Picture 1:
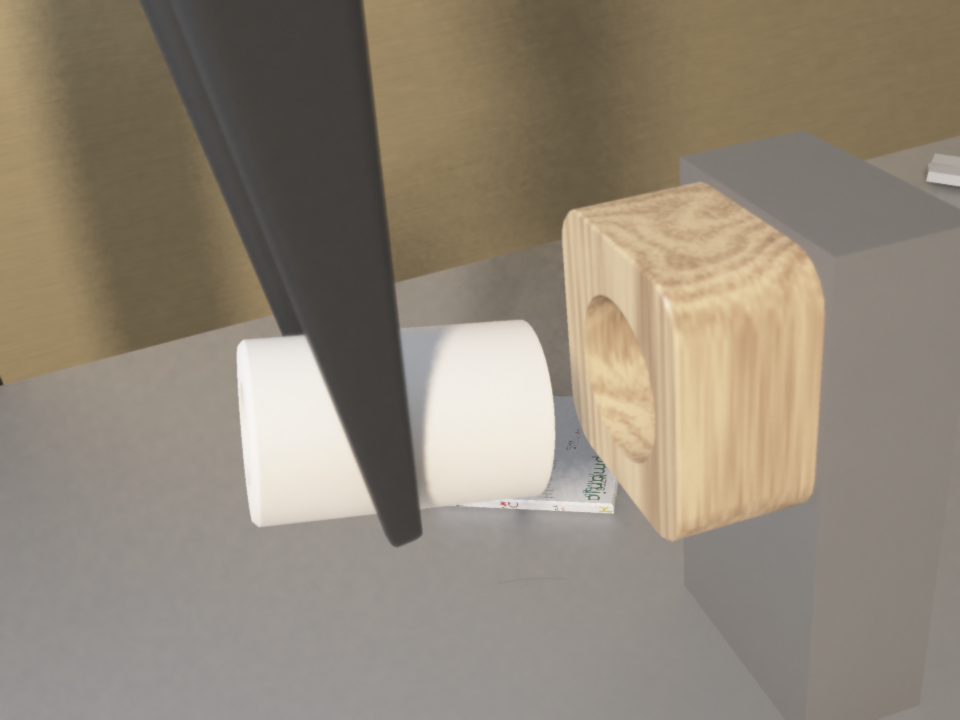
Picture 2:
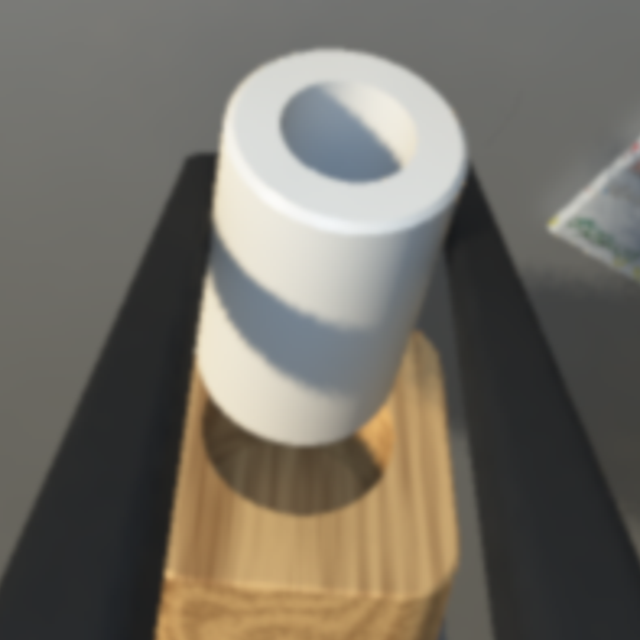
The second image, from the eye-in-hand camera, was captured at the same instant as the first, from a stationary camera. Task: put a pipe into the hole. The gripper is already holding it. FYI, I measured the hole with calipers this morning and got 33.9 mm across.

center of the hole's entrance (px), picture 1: (617, 379)
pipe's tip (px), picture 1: (526, 407)
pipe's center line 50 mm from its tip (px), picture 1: (260, 432)
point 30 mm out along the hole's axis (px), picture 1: (471, 416)
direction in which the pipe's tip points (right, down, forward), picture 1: [0.97, -0.08, 0.24]
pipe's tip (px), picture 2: (298, 347)
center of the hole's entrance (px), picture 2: (298, 426)
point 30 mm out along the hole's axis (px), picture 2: (314, 304)
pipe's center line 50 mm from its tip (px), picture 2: (345, 142)
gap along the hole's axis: 20 mm
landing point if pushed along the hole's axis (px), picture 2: (288, 425)
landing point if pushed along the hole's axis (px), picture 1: (621, 383)

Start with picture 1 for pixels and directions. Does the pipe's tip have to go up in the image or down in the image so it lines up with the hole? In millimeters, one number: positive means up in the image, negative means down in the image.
1

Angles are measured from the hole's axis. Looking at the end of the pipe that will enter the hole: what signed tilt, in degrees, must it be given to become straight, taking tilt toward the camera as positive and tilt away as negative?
2.4°

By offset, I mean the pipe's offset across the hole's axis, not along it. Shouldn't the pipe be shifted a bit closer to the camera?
No

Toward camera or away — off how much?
1 mm toward the camera.
